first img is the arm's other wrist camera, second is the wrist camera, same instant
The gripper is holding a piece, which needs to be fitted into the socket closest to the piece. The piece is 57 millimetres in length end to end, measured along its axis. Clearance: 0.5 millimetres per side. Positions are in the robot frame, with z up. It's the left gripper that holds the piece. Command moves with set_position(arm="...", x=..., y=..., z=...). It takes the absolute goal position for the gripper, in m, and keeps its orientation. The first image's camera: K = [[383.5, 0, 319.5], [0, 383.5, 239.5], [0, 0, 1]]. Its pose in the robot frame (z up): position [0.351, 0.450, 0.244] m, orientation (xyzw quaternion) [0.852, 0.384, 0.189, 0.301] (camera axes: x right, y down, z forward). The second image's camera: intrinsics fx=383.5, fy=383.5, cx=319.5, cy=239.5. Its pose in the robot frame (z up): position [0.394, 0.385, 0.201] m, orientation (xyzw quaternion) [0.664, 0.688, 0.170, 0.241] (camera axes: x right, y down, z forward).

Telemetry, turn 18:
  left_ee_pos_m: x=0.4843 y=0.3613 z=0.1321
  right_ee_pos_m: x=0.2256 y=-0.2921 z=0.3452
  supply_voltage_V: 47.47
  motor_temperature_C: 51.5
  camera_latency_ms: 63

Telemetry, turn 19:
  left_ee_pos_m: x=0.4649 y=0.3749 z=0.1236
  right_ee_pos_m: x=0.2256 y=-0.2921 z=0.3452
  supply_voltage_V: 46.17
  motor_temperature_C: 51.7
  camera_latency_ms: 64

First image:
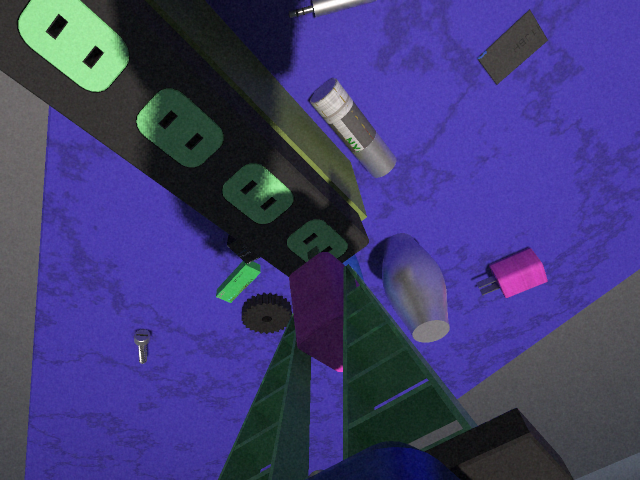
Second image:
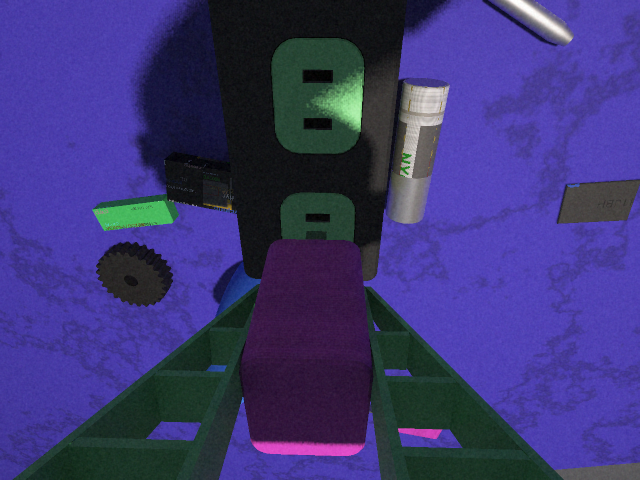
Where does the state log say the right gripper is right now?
x=0.2256 y=-0.2921 z=0.3452

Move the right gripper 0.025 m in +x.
set_position(arm="right", x=0.2506, y=-0.2921, z=0.3452)

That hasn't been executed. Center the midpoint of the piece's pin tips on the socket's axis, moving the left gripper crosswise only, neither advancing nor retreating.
set_position(arm="left", x=0.4648, y=0.3749, z=0.1236)

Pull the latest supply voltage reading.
46.17 V

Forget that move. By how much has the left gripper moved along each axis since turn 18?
x=-0.0194 y=0.0136 z=-0.0085
